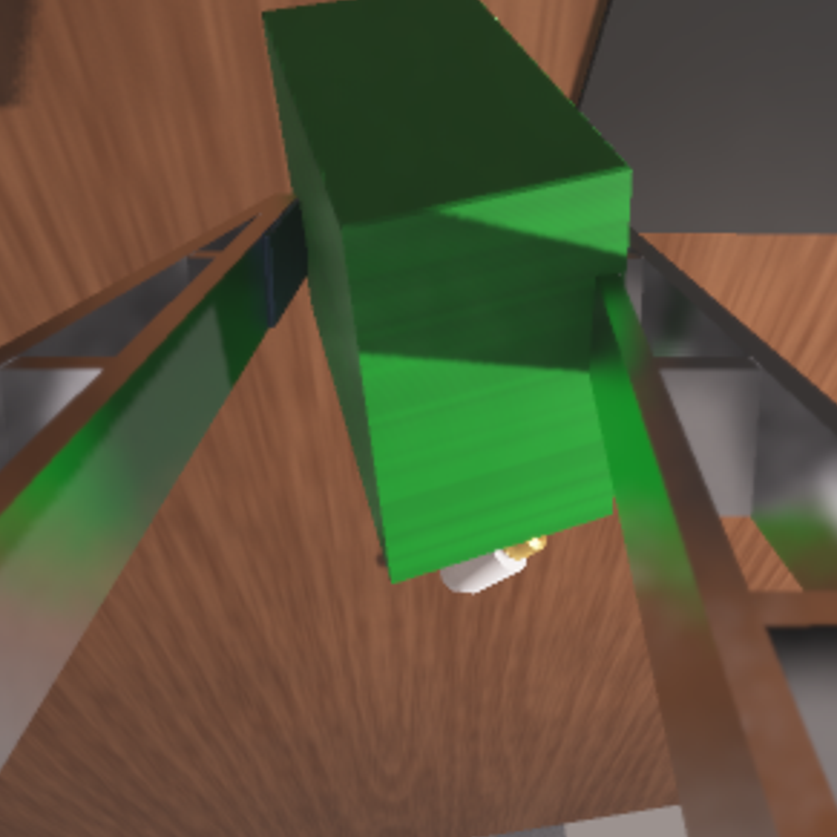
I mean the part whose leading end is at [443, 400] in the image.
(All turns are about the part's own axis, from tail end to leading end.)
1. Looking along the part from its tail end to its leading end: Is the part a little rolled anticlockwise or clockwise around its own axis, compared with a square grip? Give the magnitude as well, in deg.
19° anticlockwise
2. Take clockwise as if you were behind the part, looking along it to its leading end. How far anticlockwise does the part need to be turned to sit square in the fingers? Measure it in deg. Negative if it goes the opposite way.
-19
